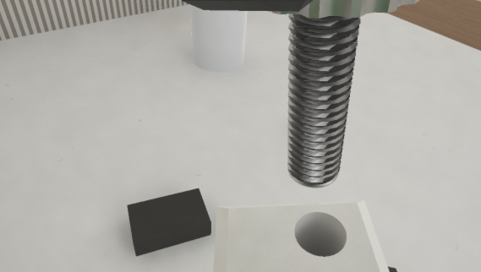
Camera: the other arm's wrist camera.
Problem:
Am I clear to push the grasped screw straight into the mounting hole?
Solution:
Not yet. Shift the grasped screw 2 mm to the right and 3 mm toward the viewer. Then slide it straight in.
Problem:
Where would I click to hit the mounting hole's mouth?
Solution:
(320, 233)
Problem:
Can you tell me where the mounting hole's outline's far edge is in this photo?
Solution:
(322, 212)
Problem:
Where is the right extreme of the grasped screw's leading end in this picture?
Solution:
(338, 173)
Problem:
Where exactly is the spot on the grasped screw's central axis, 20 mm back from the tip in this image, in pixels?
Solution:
(322, 48)
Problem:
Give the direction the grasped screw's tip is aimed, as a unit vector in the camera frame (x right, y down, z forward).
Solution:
[0.05, 0.78, 0.62]
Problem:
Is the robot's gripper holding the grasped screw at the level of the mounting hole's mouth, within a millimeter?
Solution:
no
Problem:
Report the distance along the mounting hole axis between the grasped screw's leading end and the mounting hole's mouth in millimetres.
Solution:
12 mm
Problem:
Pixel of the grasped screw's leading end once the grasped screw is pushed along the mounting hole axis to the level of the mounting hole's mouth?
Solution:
(307, 218)
